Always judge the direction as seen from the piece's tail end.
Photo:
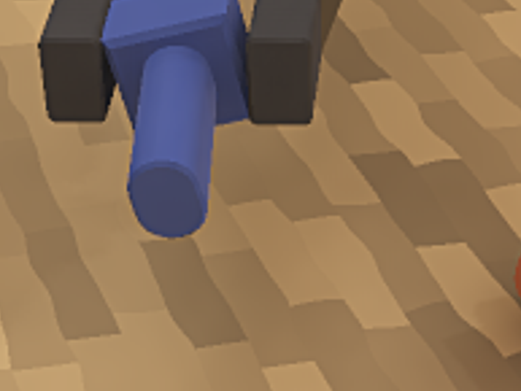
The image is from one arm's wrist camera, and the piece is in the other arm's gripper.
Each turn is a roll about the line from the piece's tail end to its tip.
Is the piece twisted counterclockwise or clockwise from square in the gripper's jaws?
Clockwise
